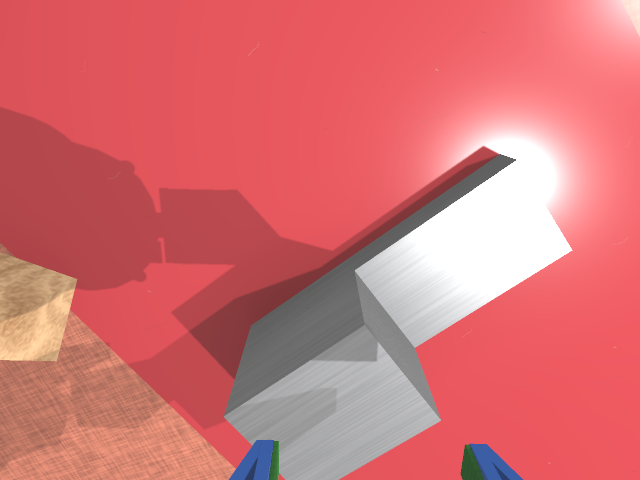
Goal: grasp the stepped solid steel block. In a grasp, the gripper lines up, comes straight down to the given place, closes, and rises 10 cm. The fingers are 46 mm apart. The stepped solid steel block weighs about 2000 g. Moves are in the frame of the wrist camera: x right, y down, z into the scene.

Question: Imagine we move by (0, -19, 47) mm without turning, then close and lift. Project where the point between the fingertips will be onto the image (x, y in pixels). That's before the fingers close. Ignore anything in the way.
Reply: (356, 340)

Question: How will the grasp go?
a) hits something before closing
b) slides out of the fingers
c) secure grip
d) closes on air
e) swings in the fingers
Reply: b

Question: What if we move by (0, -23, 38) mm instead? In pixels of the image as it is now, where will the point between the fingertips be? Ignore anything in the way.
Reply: (357, 333)

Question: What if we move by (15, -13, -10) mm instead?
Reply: (439, 421)

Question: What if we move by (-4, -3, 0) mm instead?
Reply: (354, 445)

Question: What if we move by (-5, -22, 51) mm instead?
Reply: (342, 330)
